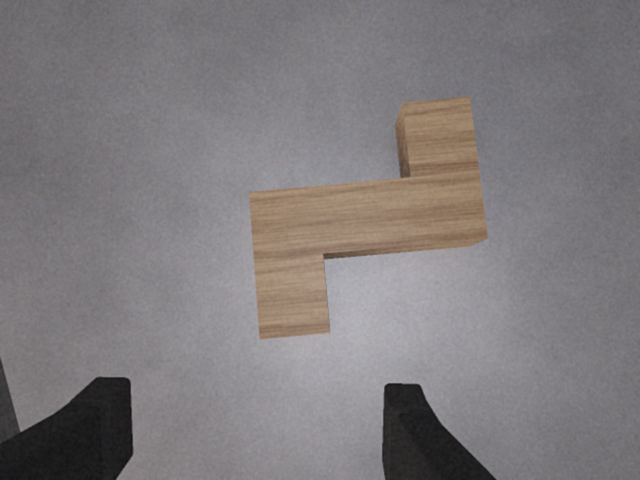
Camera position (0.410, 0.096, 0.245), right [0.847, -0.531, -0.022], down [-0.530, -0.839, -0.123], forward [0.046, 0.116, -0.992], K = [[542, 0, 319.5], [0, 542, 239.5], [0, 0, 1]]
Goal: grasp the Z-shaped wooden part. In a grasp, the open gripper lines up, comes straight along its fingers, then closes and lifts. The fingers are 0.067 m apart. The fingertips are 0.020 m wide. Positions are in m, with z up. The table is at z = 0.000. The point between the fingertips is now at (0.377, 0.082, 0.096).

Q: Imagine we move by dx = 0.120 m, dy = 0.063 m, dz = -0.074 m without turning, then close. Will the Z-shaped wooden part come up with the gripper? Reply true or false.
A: true
